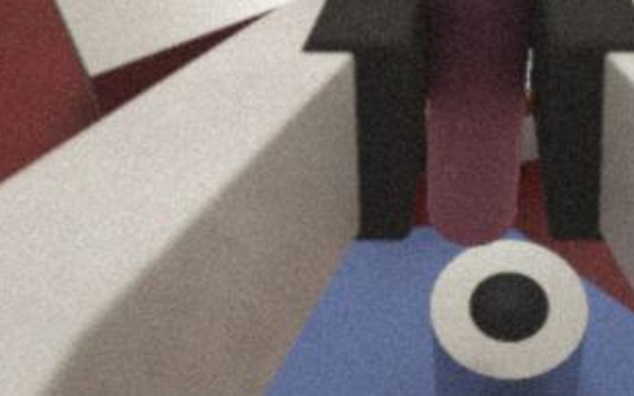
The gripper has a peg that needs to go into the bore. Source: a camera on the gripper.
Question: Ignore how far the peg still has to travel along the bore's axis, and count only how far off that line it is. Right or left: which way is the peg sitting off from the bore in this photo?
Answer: left
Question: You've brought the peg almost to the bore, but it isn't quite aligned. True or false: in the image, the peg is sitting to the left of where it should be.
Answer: True
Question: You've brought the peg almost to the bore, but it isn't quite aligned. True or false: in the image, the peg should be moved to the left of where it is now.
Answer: False
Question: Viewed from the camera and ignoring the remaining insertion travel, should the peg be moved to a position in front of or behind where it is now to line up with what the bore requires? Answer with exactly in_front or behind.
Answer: behind
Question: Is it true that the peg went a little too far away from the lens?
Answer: No
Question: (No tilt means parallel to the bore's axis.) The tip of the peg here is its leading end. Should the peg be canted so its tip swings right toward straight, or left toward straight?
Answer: Right
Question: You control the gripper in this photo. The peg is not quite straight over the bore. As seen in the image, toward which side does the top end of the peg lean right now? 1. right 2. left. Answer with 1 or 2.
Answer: 1
